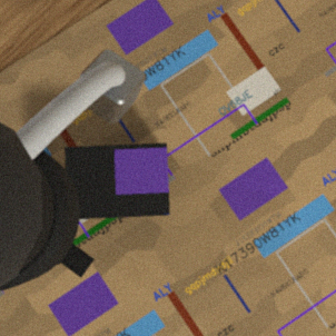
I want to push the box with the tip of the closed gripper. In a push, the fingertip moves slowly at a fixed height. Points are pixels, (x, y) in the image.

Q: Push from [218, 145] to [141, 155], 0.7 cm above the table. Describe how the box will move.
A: It slides, and turns counterclockwise by about 20° (seen from above).
